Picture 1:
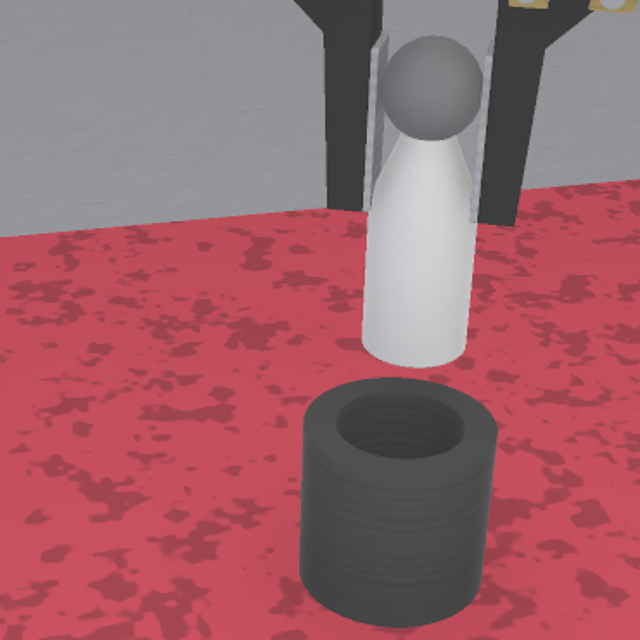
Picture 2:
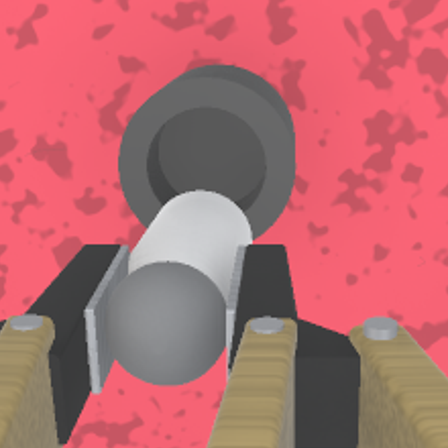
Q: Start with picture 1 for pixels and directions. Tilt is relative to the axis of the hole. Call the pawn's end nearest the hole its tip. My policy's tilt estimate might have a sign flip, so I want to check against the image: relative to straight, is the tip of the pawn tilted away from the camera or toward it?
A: The tip is tilted away from the camera.

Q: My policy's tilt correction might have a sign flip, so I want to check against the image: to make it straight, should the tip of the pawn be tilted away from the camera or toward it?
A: The tip should be tilted toward the camera.

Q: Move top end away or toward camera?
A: away

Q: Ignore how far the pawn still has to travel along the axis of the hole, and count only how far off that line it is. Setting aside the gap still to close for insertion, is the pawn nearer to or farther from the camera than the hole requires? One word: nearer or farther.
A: farther

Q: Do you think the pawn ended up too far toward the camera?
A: No

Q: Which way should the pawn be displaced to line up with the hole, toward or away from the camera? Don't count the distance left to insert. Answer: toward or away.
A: toward

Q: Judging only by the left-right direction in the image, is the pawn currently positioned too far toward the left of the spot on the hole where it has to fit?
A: No

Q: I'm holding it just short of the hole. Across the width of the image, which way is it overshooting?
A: To the right.

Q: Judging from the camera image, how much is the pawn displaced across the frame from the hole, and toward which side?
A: 2 mm toward the right
